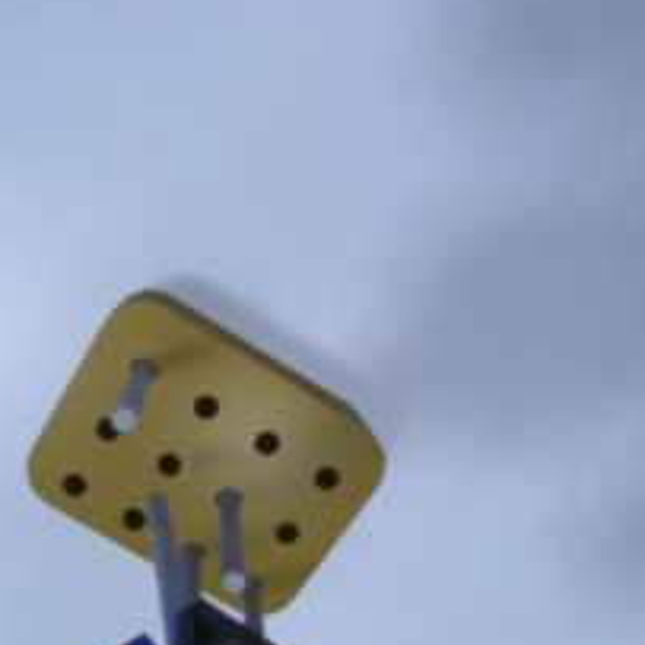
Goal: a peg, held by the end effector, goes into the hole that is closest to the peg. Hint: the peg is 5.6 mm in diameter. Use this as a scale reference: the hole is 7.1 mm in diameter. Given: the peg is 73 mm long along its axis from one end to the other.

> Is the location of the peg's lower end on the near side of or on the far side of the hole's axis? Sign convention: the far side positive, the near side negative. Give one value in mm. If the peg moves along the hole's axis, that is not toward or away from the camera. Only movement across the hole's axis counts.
1.4
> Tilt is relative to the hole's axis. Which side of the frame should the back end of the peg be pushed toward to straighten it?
Left
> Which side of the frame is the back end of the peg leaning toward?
Right
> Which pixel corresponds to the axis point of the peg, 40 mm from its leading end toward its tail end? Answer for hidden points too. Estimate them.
(171,587)
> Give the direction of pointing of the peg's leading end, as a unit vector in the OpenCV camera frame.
[-0.09, -0.34, 0.94]
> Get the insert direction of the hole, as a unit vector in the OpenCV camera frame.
[0.05, -0.30, 0.95]
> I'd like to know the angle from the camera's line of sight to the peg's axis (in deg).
25°
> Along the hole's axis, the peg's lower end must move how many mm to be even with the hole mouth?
Unclear at this size: probably 6 to 27 mm. A closer look would help.
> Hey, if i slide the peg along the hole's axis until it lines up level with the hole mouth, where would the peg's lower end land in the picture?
(162,468)
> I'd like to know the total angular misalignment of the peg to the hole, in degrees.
9°
